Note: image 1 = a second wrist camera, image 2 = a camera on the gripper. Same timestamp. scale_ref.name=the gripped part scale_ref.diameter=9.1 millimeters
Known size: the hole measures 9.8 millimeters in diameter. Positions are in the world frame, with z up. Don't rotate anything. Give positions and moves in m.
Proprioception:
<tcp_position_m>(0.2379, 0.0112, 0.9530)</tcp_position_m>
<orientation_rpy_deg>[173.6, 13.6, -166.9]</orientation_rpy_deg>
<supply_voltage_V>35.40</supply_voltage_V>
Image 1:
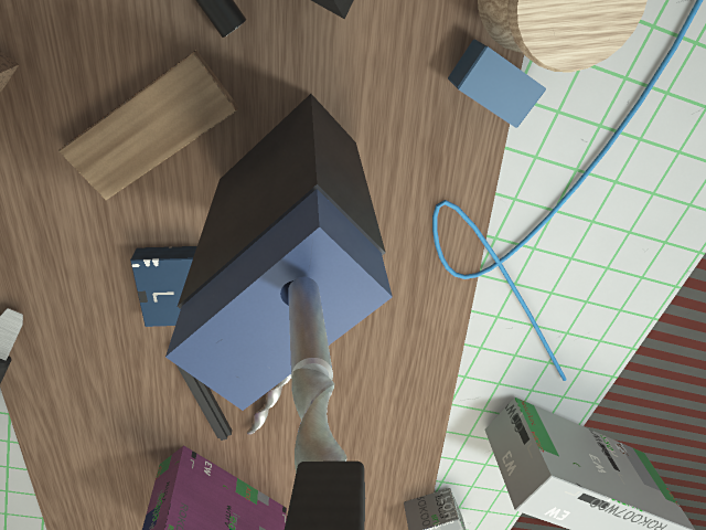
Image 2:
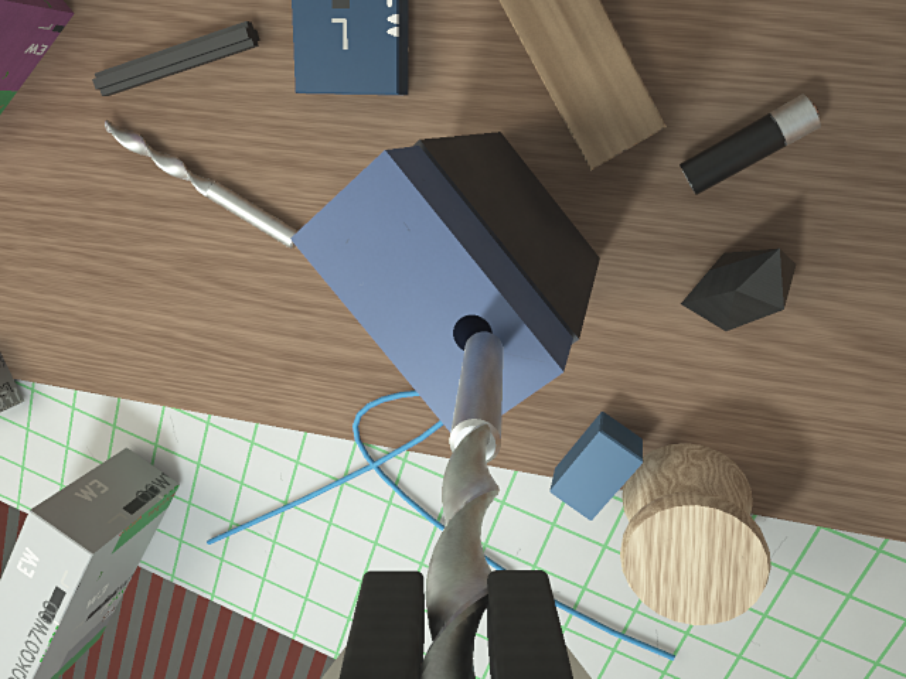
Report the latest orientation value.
[173.6, 13.6, -166.9]

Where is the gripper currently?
(0.2379, 0.0112, 0.9530)
